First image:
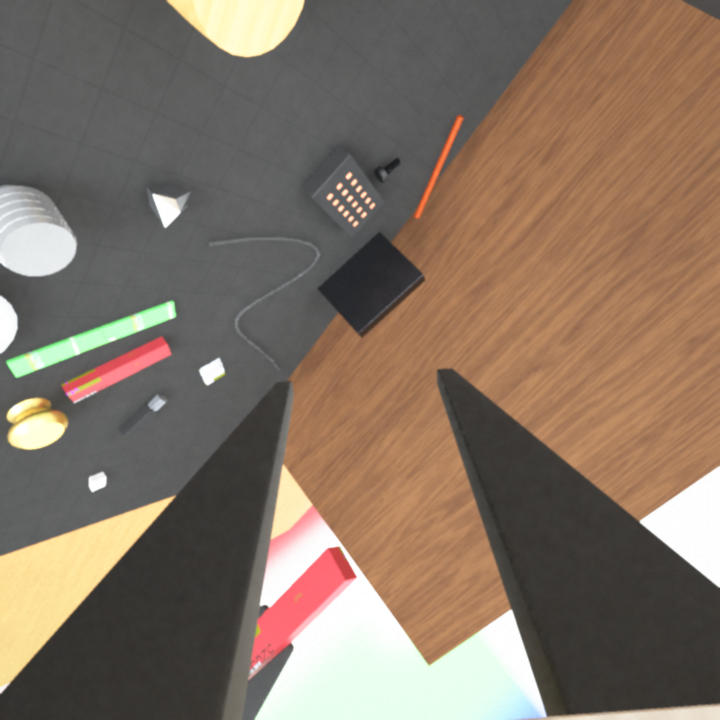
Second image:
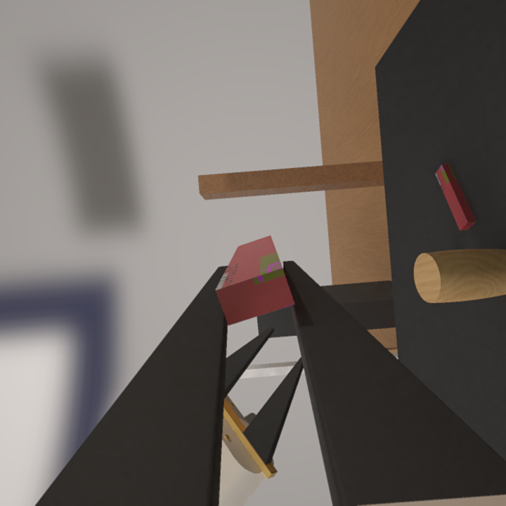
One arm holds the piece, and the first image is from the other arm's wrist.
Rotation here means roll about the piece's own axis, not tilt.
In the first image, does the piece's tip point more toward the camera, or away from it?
Toward

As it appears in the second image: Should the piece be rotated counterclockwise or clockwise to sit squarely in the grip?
Clockwise

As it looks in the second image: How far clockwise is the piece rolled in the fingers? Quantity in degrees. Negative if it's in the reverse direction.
-14
